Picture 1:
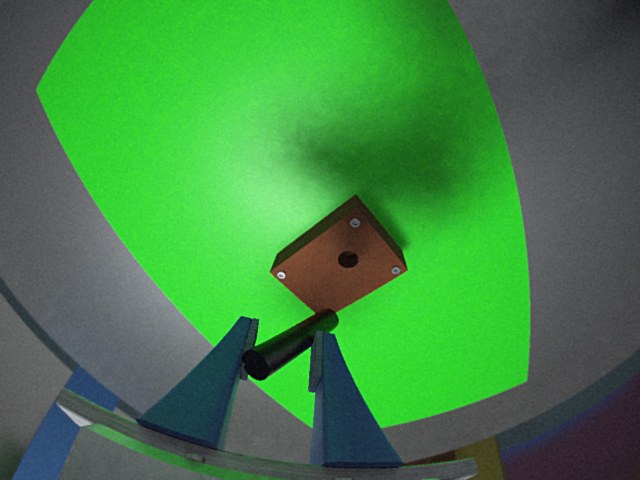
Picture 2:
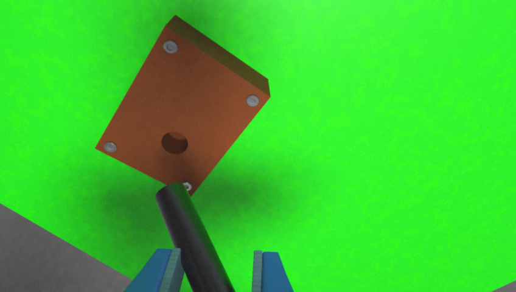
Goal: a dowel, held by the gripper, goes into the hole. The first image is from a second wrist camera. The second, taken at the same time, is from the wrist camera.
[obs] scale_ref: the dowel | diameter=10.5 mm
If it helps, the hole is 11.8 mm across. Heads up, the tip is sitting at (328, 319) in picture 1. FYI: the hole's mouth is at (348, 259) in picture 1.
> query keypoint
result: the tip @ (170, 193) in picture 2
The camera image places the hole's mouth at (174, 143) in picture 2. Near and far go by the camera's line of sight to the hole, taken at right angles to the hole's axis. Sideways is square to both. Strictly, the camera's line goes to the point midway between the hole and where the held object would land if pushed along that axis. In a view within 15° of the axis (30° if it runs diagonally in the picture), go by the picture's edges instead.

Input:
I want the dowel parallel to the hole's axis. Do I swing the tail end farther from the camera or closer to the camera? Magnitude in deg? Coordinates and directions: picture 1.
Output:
farther, 26°
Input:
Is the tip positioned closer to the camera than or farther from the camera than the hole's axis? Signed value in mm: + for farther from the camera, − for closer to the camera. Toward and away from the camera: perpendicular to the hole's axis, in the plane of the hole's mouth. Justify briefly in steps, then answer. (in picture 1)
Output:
Picture 1: tip at (328, 319), hole at (348, 259)
Picture 2: tip at (170, 193), hole at (174, 143)
Let g be the gap along the axis, d the offset away from picture 1's camera, and s the offset to the right in picture 1
s ≈ -8.4 mm
In picture 1 it looks 27.2 mm out along the axis: 0.55 g + 0.83 d + 0.04 s = 27.2
In picture 2 it looks 16.2 mm out along the axis: 0.54 g - 0.68 d + 0.49 s = 16.2
Solving: g = 43.3 mm, d = 4.5 mm
So: 4.5
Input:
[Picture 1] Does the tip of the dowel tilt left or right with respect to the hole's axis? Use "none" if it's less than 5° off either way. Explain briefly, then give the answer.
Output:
Tip at (328, 319)
50 mm back along its center line: (259, 363)
If it were straight, that would be at (317, 421)
The difference has a component of 58.6 px left
At about 3.11 px/mm, that's 58.6 / 3.11 = 18.8 mm
Its tail end leans asin(18.8 / 50) = 22° that way, so its tip points right
So: right
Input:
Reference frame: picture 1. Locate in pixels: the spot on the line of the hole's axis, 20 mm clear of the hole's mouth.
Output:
(347, 281)
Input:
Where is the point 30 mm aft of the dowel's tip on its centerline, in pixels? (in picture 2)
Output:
(206, 273)
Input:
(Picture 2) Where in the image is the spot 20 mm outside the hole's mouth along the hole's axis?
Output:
(165, 168)
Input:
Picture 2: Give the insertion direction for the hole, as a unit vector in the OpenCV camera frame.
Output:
[-0.03, -0.51, 0.86]
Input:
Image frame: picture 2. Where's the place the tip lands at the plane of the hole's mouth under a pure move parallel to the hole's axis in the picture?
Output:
(189, 130)
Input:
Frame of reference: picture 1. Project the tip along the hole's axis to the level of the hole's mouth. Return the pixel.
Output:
(333, 265)
